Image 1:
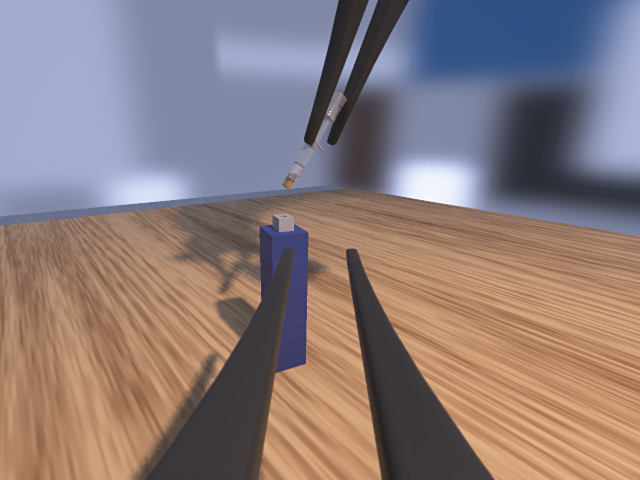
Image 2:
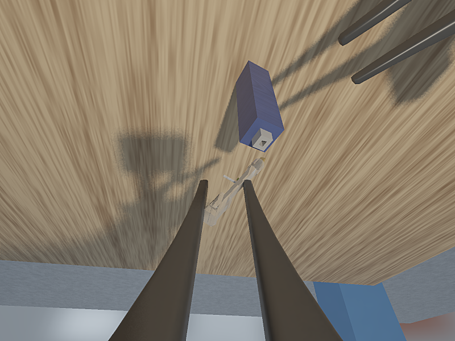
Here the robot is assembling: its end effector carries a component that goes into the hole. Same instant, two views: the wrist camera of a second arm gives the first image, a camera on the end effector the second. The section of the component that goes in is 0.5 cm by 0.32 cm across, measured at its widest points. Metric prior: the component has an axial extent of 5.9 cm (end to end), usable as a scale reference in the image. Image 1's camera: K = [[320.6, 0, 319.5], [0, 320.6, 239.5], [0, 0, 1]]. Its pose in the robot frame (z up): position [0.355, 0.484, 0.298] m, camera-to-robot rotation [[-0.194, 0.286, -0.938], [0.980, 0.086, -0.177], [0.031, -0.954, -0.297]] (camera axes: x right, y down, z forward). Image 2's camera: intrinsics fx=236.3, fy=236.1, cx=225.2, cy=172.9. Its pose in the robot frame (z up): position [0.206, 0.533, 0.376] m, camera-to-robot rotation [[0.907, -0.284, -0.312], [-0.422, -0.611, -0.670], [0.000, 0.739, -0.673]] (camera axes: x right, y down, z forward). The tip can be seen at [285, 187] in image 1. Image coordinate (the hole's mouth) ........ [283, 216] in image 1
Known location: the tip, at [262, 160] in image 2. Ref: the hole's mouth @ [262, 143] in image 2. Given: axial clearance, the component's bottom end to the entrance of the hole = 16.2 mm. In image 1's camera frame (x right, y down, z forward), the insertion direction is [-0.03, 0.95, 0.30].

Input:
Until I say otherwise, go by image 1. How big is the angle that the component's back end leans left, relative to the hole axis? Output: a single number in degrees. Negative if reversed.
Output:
-31
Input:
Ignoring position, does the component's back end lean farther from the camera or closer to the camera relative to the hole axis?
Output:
farther
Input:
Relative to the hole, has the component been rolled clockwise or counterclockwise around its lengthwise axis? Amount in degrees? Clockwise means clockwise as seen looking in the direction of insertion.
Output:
Unclear from this view: probably between 9 degrees clockwise and 24 degrees counterclockwise. A closer look or another angle would help.
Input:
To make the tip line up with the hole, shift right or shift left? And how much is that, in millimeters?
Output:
left, 2 mm
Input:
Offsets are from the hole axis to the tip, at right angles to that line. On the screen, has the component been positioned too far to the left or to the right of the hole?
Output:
It has been positioned too far to the right.
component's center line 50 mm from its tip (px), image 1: [331, 110]
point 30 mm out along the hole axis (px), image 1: [283, 161]
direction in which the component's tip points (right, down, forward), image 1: [-0.51, 0.86, -0.02]
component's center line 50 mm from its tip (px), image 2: [219, 205]
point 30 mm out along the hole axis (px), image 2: [268, 177]
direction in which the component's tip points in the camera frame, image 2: [0.51, -0.46, 0.73]
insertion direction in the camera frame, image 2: [0.00, -0.74, 0.67]
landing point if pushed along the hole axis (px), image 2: [259, 142]
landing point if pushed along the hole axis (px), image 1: [285, 215]
